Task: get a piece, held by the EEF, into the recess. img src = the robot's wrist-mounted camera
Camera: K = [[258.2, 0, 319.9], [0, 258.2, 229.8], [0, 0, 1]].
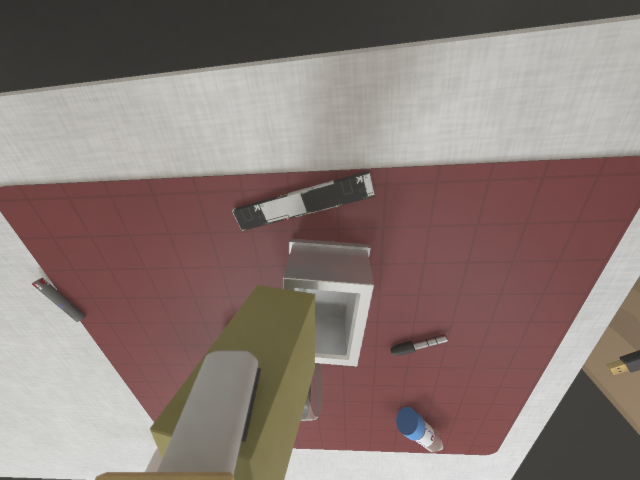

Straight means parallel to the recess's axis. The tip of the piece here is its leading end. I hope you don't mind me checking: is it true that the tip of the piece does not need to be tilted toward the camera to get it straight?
No

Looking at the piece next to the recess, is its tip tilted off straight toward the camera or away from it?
Its tip is tilted off away from the camera.

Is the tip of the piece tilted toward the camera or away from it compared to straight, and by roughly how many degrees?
Away from the camera, 4°

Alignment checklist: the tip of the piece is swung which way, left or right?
right

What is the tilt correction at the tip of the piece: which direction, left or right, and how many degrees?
Left, 10°

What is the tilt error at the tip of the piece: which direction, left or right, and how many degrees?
Right, 10°

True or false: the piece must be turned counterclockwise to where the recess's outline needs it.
False

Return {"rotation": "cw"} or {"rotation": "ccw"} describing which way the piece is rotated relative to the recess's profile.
{"rotation": "ccw"}

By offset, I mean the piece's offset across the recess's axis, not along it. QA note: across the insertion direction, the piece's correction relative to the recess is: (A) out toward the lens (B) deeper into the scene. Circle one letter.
B

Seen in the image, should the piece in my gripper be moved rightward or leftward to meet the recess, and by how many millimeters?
Rightward, 23 mm
